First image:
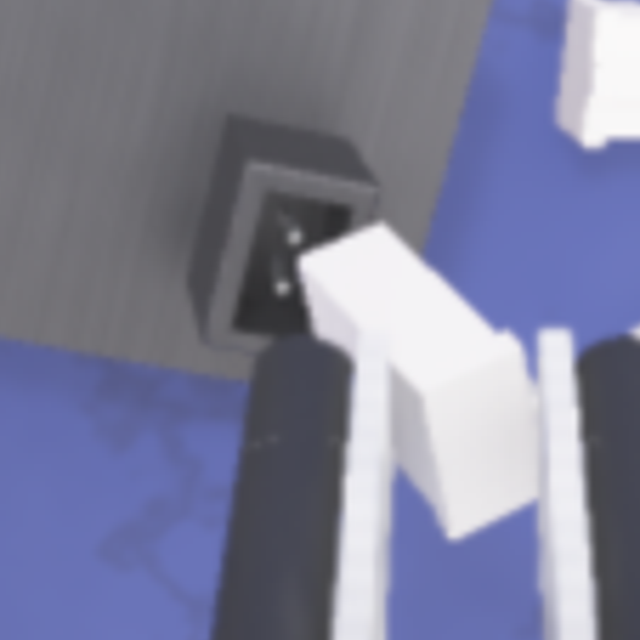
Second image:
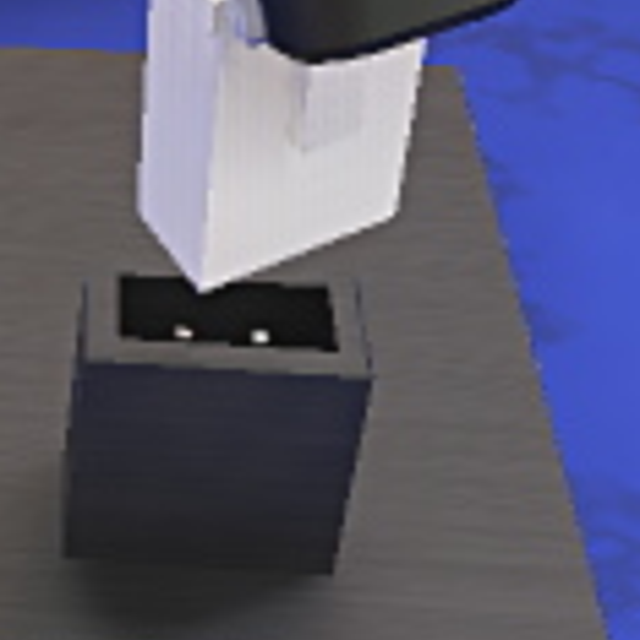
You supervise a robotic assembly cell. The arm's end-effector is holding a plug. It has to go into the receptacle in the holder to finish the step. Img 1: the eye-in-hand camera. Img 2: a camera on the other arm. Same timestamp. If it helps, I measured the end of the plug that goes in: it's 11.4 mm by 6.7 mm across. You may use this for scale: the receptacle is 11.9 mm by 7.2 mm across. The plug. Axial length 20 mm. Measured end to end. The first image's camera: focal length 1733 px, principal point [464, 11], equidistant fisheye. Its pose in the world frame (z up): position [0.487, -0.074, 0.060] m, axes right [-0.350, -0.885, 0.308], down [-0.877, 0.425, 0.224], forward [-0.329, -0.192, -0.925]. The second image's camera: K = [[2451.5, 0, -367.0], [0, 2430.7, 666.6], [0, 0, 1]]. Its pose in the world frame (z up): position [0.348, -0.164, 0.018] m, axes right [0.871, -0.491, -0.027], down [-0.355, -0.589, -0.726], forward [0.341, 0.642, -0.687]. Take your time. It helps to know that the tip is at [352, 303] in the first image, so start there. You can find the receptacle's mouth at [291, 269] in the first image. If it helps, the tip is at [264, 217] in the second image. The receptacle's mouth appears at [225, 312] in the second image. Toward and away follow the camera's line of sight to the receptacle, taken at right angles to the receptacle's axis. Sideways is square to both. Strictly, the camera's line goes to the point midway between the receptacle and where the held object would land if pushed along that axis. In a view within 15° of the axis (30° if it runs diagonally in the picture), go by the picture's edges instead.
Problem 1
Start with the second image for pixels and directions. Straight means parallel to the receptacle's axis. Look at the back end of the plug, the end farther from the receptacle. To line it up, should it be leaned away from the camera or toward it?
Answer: Away
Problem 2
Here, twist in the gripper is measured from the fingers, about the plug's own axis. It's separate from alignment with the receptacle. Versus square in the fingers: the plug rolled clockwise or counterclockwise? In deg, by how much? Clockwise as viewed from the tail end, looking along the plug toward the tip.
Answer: Counterclockwise, 10°
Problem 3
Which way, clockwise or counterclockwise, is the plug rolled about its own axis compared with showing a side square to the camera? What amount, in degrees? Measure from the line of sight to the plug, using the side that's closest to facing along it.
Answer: Counterclockwise, 34°
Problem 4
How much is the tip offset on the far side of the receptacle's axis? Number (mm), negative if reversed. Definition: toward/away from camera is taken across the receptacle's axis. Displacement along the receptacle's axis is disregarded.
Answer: -3.1
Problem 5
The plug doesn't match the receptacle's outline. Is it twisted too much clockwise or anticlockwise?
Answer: anticlockwise
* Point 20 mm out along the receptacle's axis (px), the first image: [336, 372]
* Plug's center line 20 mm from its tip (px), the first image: [485, 444]
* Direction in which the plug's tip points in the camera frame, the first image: [-0.48, -0.33, 0.81]
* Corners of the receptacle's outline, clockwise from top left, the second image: [117, 274], [329, 286], [338, 352], [119, 339]
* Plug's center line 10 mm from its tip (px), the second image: [280, 75]
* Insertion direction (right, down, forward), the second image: [0.02, 0.77, 0.63]
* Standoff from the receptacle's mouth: 7.8 mm
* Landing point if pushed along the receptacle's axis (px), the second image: [243, 343]
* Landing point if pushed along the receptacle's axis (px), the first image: [334, 266]
